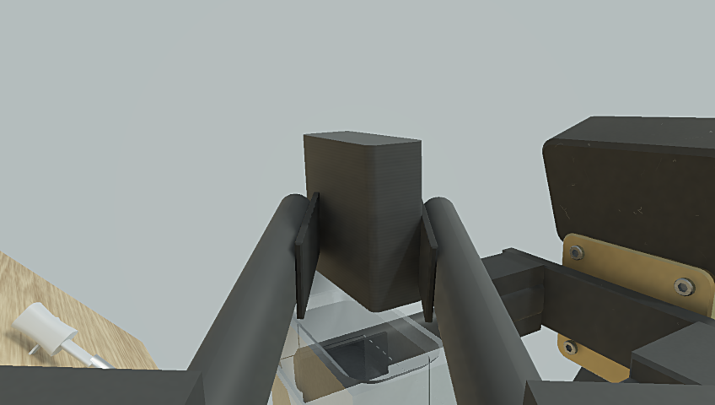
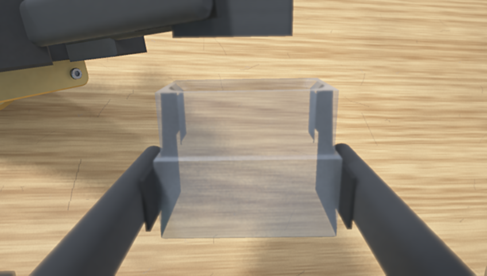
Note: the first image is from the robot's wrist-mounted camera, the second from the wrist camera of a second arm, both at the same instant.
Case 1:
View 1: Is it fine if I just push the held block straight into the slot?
No. Shift the held block 3.0 mm farther from the camera. Then push it straight in.

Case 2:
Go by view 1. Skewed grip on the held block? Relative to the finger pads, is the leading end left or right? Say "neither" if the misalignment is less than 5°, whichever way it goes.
neither

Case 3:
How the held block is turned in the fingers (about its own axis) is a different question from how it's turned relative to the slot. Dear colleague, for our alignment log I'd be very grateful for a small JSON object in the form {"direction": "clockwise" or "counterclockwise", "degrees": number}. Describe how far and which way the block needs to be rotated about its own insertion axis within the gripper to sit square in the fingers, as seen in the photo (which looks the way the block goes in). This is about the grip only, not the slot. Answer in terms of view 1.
{"direction": "clockwise", "degrees": 29}
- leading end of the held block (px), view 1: [361, 280]
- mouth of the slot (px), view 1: [357, 327]
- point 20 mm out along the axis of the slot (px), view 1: [353, 237]
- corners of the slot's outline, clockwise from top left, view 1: [290, 306], [354, 290], [439, 352], [360, 379]
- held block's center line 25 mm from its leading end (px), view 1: [356, 157]
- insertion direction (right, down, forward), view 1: [0.03, 0.97, 0.23]
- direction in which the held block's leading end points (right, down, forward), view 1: [0.03, 0.97, 0.23]
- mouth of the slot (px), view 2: [246, 84]
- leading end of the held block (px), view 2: [233, 37]
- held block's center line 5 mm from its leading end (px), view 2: [232, 15]
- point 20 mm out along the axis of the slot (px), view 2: [245, 1]
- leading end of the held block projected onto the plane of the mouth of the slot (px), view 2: [234, 84]
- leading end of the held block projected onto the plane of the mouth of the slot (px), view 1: [363, 333]

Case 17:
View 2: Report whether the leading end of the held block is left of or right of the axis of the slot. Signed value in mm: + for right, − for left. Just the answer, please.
-3.2

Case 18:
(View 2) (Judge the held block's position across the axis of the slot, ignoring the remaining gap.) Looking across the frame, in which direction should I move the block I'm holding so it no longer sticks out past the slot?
To the right.
